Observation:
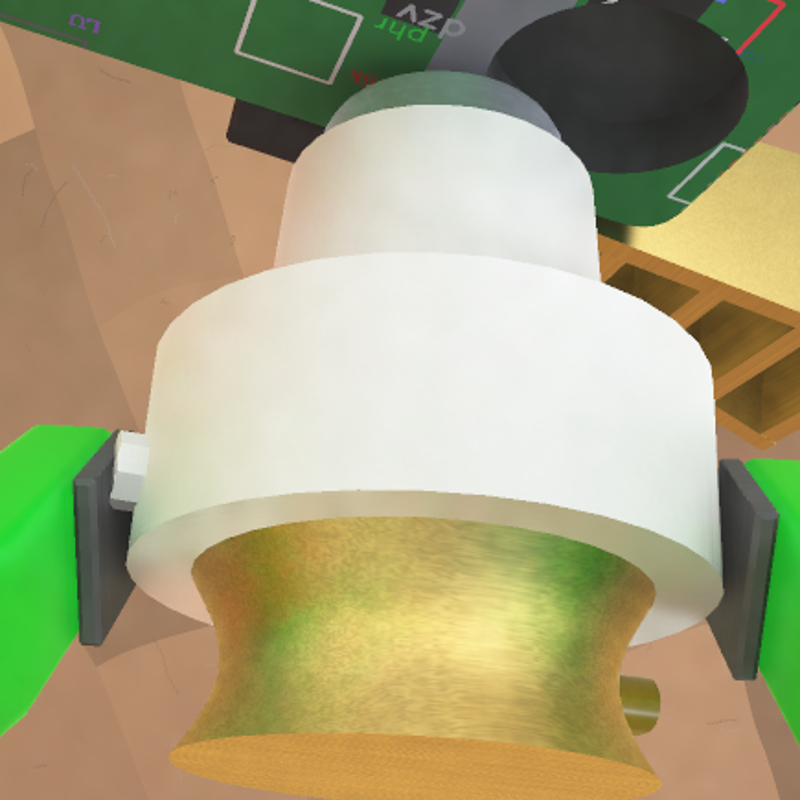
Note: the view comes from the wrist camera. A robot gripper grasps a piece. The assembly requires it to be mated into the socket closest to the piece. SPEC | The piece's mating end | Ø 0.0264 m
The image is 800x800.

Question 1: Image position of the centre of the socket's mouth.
[613, 96]
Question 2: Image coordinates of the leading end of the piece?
[442, 146]
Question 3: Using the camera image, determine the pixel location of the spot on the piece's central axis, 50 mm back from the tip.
[421, 588]
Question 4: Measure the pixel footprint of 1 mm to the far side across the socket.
6.4
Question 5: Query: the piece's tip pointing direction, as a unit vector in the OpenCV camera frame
[0.06, -0.92, 0.39]
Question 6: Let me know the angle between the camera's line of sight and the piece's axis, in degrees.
54°
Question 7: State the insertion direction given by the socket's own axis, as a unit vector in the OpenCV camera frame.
[0.14, -0.91, 0.38]
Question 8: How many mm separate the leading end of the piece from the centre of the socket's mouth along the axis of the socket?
2.8 mm
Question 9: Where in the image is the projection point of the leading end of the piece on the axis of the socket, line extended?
[611, 118]
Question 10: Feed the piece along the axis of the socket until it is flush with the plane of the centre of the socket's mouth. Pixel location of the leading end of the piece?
[445, 125]
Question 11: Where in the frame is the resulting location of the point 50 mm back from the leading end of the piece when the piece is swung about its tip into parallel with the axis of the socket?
[374, 584]
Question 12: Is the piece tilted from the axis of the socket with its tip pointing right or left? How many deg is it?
Left, 5°
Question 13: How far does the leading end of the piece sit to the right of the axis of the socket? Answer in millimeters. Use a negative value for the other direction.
-17.4
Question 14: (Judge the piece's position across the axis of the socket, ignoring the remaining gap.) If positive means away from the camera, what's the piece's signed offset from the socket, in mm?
+7.8 mm
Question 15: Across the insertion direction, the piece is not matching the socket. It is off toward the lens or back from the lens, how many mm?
Back from the lens, 7.8 mm.
